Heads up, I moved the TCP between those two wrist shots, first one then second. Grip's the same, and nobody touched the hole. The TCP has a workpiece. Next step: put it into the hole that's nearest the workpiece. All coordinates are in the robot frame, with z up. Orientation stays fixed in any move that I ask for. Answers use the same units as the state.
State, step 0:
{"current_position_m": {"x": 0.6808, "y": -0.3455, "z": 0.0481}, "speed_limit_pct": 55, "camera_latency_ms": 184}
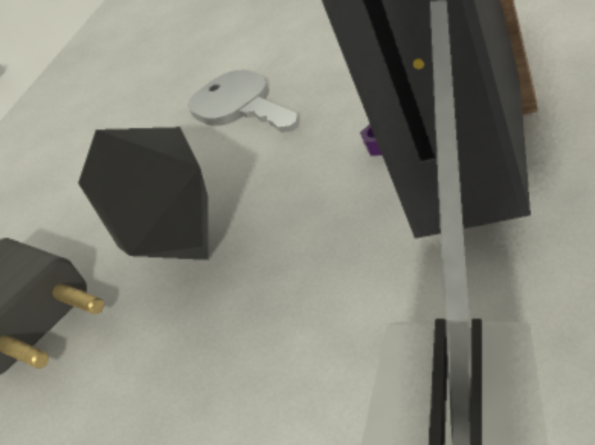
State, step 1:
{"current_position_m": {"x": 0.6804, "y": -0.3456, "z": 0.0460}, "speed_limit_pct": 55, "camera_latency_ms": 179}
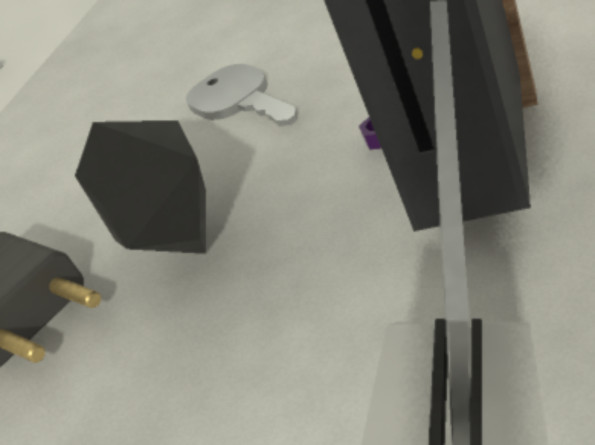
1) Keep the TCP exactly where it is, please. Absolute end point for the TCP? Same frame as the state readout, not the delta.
{"x": 0.6804, "y": -0.3456, "z": 0.0460}
